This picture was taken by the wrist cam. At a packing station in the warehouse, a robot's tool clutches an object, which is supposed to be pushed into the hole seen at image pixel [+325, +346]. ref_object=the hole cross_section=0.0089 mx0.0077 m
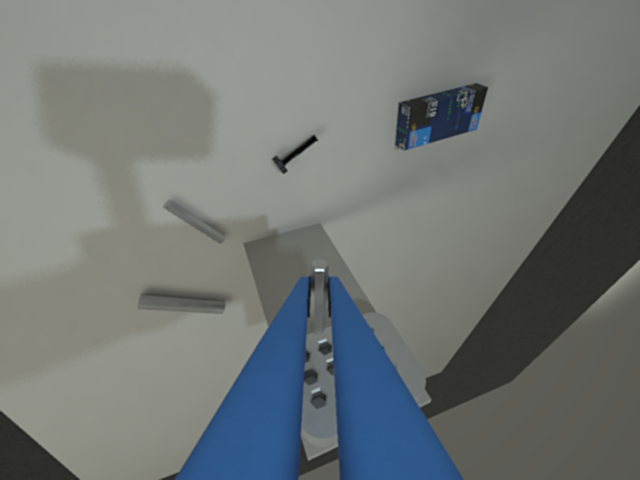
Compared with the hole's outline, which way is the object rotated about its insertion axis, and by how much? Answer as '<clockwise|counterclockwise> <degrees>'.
clockwise 21

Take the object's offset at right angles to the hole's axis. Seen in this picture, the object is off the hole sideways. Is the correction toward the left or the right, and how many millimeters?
Toward the right, 4.1 mm

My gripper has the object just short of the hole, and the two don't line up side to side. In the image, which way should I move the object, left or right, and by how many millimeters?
Right, 4.1 mm

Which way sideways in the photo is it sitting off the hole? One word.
left

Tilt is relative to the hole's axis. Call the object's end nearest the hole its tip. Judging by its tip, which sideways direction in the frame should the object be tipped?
Right

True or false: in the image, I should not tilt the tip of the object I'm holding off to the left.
True

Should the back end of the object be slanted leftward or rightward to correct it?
It should be slanted leftward.

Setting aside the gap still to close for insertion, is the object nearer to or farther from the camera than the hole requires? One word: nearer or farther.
farther
